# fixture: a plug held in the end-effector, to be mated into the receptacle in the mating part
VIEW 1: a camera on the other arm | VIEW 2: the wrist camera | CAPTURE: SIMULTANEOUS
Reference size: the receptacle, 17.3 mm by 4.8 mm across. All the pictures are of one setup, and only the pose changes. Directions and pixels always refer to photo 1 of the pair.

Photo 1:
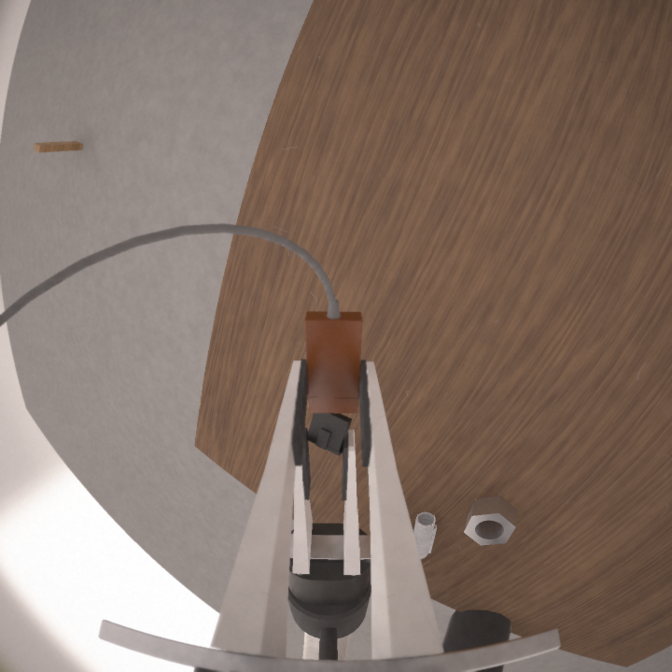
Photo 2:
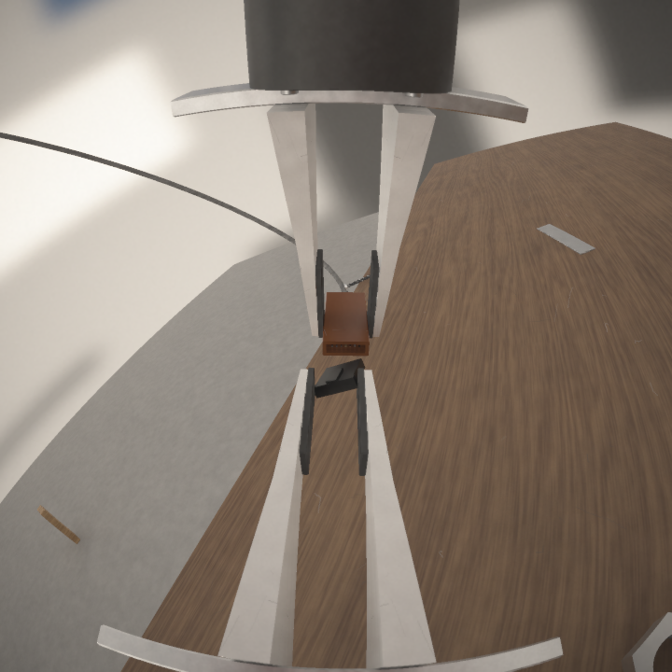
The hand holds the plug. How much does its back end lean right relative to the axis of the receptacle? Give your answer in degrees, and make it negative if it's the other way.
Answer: -15
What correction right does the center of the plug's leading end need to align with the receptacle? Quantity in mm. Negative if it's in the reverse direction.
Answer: -0.1
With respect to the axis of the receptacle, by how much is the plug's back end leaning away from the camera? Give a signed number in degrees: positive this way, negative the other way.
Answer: -14
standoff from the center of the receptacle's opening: 7.1 mm

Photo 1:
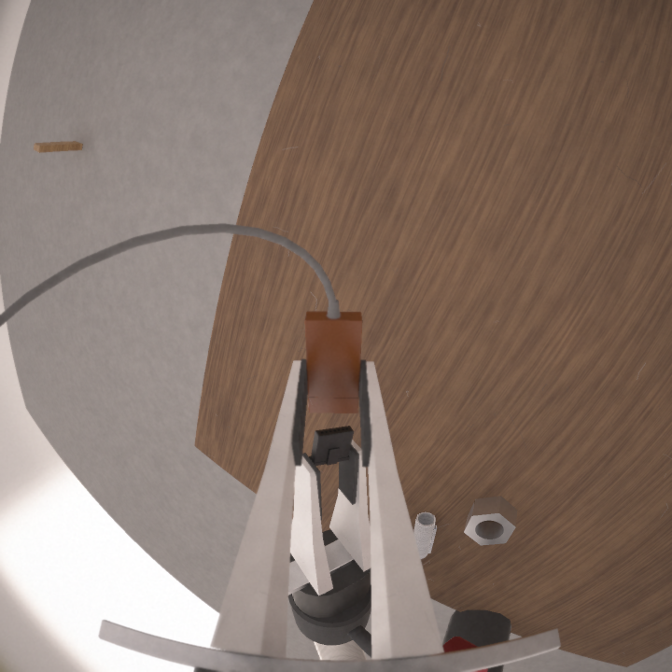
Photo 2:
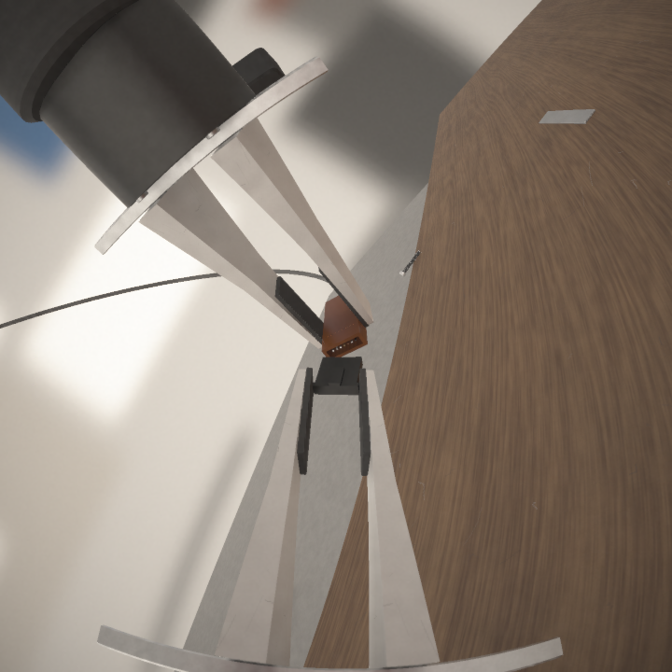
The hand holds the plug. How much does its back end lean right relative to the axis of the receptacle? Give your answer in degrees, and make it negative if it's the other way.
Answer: -8
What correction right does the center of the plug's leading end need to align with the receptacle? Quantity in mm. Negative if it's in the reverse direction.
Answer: -0.6
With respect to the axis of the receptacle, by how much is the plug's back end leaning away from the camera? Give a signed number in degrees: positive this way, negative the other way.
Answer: -4
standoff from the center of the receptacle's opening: 11.7 mm

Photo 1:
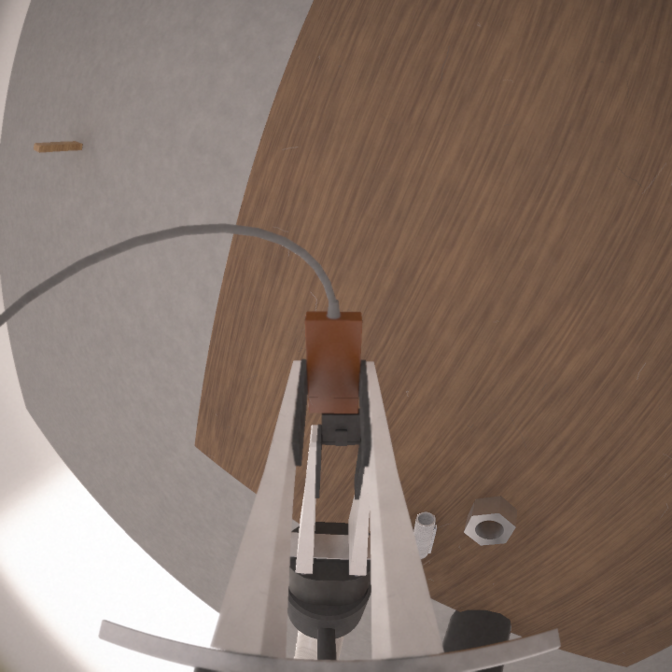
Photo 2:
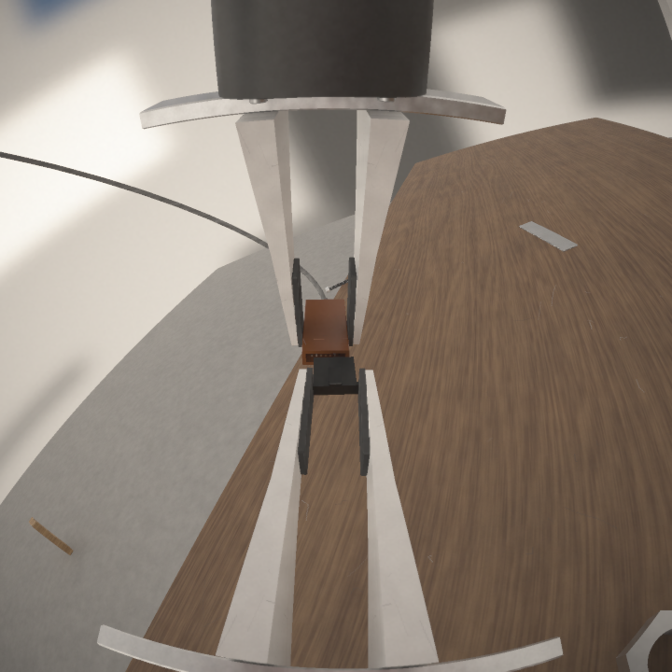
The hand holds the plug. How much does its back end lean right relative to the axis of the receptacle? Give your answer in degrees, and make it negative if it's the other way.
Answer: 1
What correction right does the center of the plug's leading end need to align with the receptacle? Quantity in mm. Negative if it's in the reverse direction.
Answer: -3.4
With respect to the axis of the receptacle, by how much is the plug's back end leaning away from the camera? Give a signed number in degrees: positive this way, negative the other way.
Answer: 0
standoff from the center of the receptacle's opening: 2.3 mm

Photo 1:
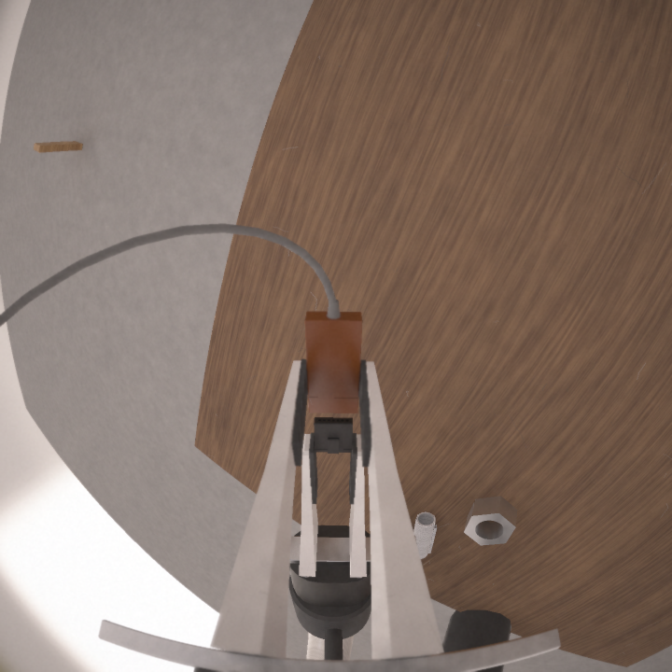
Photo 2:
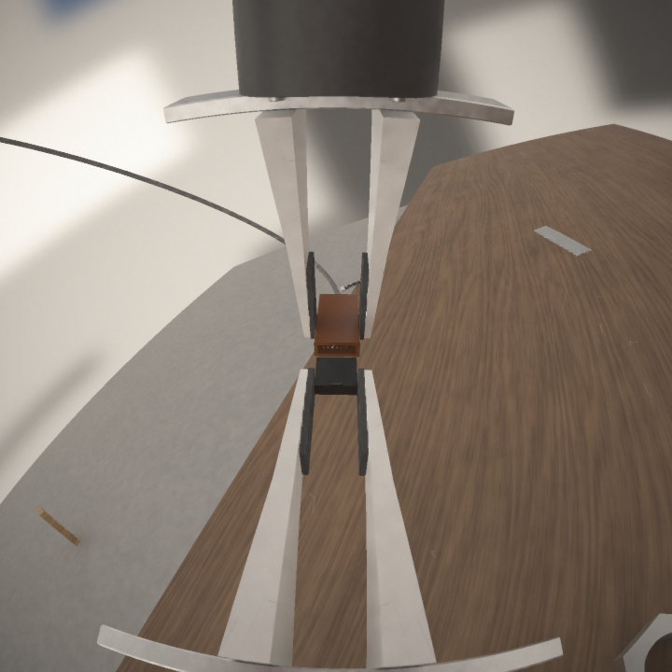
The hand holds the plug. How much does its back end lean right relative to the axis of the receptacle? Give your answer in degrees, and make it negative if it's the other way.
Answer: 0
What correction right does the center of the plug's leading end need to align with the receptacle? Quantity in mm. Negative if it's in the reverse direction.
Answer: 0.0
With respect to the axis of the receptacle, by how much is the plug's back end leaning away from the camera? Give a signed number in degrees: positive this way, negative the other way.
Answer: 0
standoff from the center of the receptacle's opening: 7.6 mm
